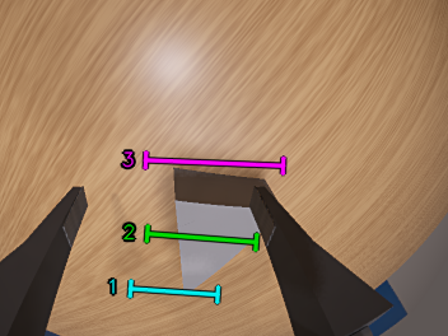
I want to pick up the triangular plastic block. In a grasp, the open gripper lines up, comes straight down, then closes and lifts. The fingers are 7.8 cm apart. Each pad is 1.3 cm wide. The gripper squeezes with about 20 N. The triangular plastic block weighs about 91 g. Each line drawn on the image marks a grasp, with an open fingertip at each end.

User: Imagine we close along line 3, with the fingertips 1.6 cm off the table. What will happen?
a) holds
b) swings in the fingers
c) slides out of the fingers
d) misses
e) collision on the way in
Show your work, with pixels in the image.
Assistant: Open fingertips: (145, 160) and (283, 165)
Way in: clear.
Between the pads: nothing. They close 0.7 cm to the side of it.
Answer: d
